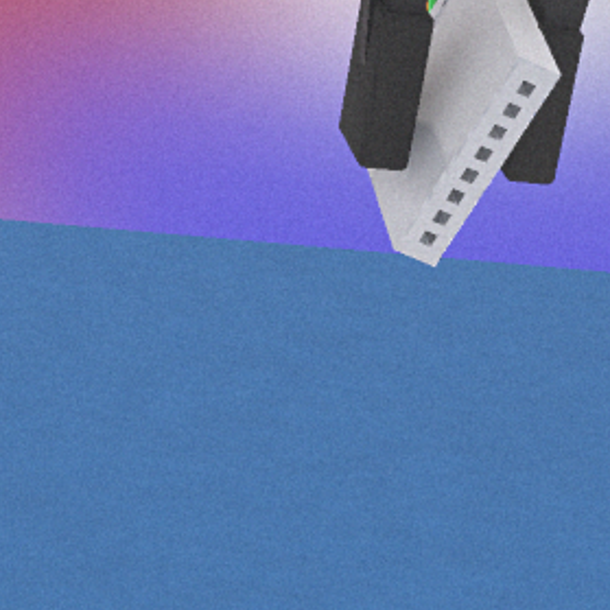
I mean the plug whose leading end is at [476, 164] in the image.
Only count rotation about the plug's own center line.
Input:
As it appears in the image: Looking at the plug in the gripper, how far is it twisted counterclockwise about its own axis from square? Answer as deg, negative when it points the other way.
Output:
-19
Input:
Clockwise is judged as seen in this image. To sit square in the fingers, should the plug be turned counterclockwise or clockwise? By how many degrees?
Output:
19° counterclockwise
